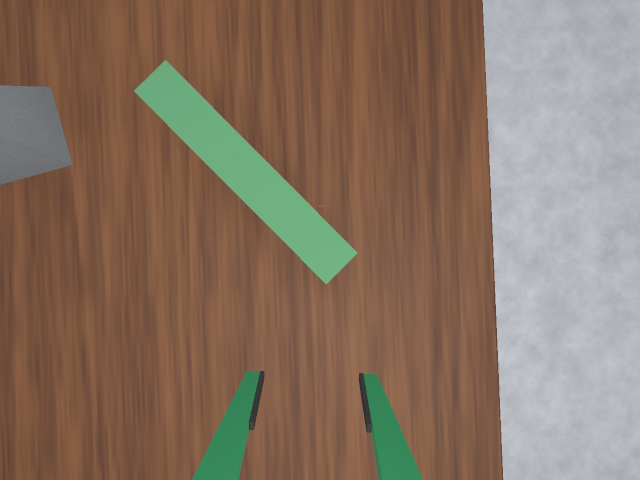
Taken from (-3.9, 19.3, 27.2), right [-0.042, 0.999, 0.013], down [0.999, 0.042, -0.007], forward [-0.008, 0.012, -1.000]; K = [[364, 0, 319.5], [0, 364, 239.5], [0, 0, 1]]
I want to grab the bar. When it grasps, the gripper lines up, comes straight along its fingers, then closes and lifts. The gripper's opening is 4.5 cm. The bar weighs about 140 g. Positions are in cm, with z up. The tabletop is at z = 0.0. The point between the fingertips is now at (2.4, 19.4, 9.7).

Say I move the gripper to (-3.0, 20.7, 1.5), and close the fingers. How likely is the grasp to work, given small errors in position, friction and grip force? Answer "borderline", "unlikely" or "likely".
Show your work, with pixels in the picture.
Open fingertips: (302, 255) and (366, 257)
Their height above the table: 1.5 cm
Way in: a finger hits the bar at (301, 259).
Answer: unlikely

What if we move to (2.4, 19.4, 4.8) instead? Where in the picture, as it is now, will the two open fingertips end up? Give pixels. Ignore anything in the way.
(275, 344) and (349, 346)

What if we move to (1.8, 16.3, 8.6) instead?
(206, 352) and (295, 354)

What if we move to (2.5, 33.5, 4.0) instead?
(497, 352) and (567, 353)

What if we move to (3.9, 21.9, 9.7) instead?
(315, 407) and (409, 409)

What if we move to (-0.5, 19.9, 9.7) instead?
(277, 313) and (371, 316)

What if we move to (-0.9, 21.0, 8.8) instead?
(300, 302) and (389, 304)

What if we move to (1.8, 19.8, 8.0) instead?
(277, 350) and (363, 352)

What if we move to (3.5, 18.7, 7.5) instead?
(256, 378) and (339, 380)
